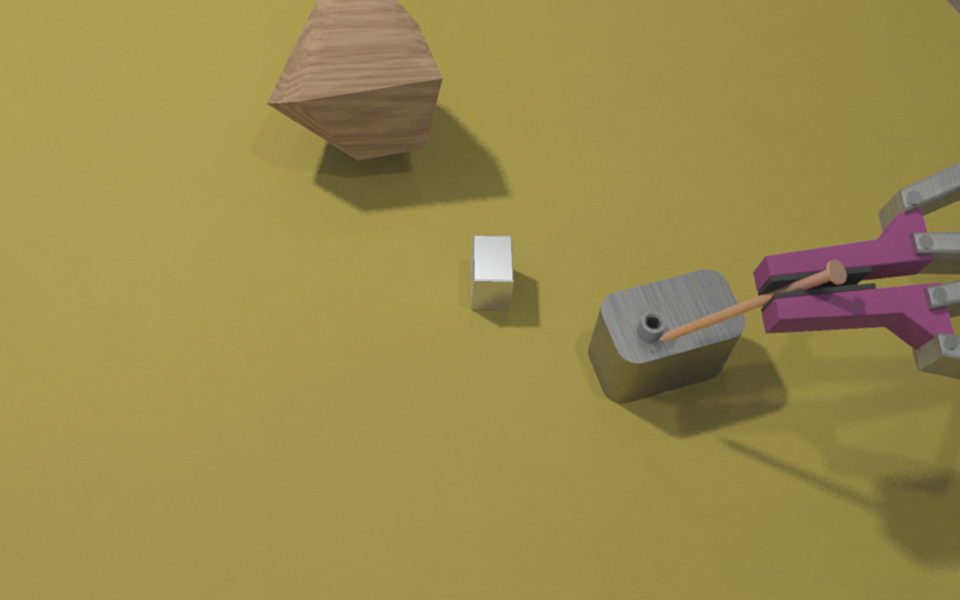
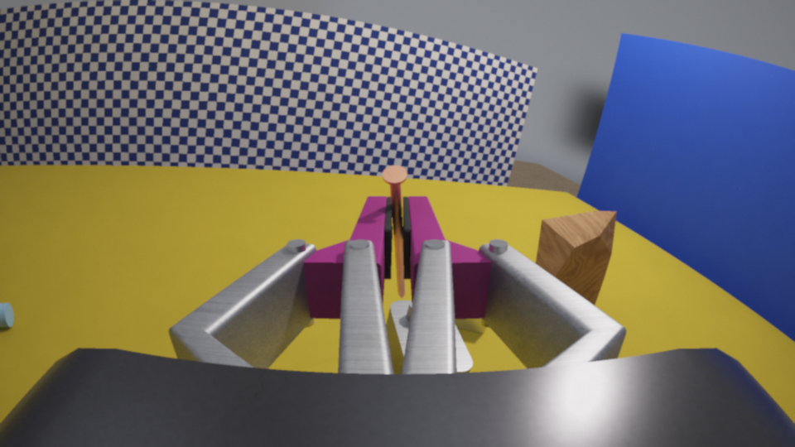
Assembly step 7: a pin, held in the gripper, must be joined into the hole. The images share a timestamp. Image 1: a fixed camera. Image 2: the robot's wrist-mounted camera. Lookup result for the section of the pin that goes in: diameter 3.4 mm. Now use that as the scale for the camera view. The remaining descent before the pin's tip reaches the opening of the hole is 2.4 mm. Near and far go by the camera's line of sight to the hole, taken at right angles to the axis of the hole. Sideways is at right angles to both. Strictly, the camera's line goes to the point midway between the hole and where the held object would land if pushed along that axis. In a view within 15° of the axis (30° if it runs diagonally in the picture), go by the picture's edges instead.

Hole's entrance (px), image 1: (653, 321)
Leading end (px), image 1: (660, 339)
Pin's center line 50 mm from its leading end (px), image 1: (764, 299)
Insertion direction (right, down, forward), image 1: [-0.04, 0.49, 0.87]
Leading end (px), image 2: (401, 298)
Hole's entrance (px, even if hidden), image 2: (419, 305)
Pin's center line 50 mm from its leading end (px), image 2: (398, 232)
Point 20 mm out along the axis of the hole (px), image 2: (428, 268)
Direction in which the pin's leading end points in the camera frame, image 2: [0.04, 0.62, 0.78]
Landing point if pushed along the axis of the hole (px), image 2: (400, 302)
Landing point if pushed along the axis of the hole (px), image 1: (658, 342)
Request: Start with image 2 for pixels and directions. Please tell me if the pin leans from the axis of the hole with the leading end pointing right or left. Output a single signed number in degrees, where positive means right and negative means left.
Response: 7
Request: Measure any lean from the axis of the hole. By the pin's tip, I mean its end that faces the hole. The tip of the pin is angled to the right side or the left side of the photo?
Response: It is angled to the right side.
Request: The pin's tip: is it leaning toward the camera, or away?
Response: away
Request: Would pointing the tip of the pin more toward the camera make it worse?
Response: No
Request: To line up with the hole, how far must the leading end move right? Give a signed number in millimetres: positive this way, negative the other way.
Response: 8.5
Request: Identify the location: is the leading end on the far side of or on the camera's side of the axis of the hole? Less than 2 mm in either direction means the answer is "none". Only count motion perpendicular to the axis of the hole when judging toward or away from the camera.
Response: none
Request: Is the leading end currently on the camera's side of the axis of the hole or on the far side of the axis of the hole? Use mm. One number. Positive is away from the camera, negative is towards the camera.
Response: -1.5
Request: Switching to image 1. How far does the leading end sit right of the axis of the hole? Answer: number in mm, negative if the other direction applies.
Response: 4.5
